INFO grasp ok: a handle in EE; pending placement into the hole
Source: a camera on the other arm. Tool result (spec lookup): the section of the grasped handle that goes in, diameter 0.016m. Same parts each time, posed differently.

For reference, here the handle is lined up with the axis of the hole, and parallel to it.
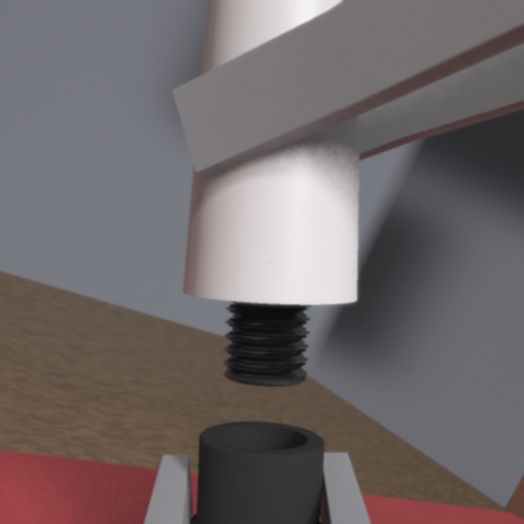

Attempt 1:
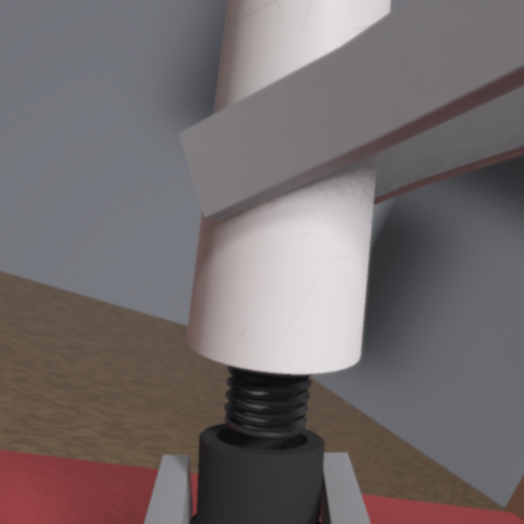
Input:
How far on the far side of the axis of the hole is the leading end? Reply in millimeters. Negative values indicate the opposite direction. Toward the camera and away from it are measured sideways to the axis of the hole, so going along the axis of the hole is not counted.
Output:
0.1

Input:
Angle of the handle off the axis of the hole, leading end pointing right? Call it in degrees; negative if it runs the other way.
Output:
-3
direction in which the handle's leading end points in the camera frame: [-0.08, 0.95, 0.30]
